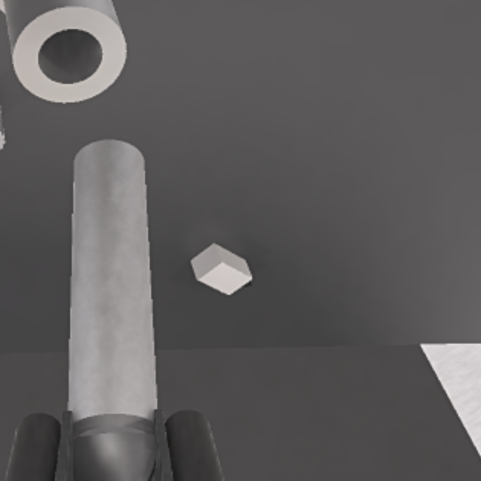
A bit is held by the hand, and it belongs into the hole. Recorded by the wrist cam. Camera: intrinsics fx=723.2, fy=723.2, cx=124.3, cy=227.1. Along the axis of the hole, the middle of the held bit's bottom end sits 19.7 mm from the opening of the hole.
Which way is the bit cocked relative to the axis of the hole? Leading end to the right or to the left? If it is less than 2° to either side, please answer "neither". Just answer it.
Right
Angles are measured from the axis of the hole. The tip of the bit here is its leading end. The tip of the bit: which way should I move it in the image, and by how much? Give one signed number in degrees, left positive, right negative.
10°
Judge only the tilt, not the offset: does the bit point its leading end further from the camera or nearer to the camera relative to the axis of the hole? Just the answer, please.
Nearer
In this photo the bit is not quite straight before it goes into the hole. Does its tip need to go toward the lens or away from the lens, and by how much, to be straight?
Away from the lens, 3°
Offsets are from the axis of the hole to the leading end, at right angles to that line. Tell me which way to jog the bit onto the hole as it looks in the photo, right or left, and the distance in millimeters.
Left, 2 millimeters
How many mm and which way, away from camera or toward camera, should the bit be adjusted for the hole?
4 mm toward the camera.
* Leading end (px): (109, 159)
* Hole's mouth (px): (70, 57)
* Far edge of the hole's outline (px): (77, 82)
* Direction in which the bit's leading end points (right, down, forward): [-0.02, -0.80, 0.60]
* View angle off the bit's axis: 48°
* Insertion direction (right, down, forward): [-0.19, -0.74, 0.64]
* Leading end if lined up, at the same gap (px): (91, 140)
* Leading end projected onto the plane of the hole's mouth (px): (87, 76)
